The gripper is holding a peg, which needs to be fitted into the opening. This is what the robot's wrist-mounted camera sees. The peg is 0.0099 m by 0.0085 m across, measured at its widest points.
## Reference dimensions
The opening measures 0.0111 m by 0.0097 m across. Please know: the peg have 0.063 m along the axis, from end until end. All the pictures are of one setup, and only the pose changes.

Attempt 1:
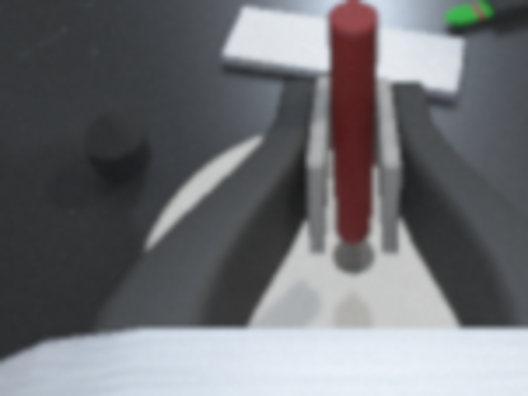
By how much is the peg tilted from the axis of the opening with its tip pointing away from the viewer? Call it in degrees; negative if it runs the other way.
0

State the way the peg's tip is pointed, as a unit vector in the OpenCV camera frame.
[0.00, 0.69, 0.72]

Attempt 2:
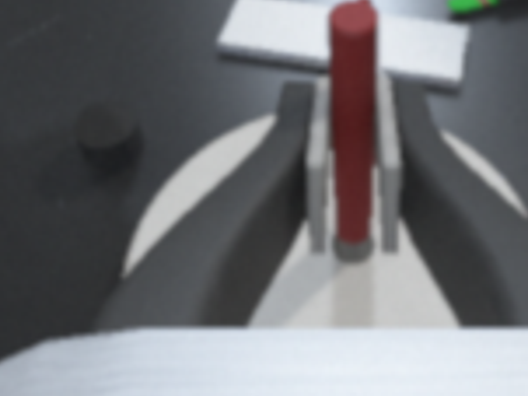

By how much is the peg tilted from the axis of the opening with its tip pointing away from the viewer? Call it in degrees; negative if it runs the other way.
0

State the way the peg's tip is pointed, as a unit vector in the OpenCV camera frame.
[0.00, 0.69, 0.72]

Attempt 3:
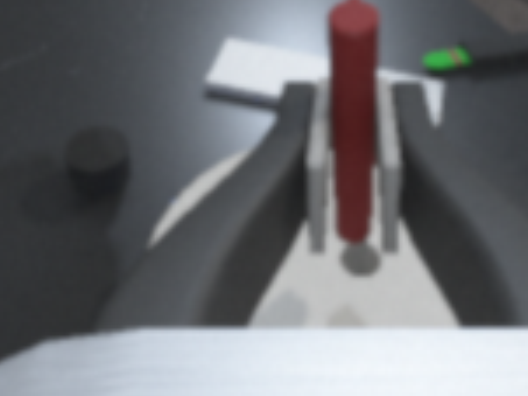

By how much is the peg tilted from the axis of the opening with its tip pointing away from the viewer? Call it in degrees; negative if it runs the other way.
7

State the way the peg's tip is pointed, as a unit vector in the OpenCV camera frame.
[0.00, 0.69, 0.72]

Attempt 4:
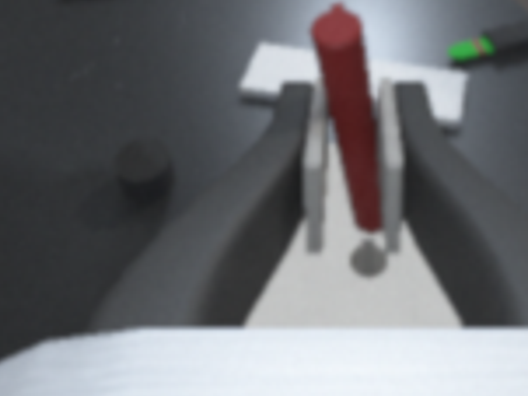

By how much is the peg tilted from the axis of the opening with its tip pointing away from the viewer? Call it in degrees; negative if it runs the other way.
8

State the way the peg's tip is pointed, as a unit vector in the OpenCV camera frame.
[0.11, 0.63, 0.77]

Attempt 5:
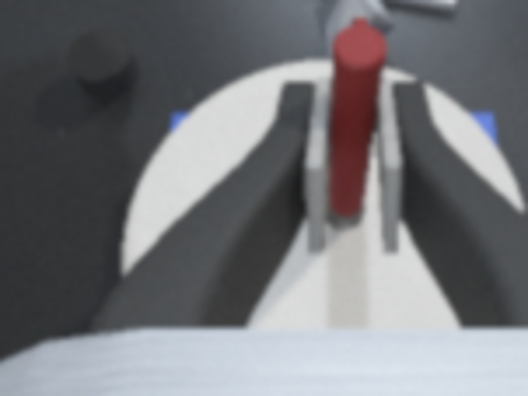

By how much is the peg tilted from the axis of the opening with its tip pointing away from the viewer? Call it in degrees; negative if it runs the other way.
0

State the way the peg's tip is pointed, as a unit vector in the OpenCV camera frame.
[-0.04, 0.53, 0.85]
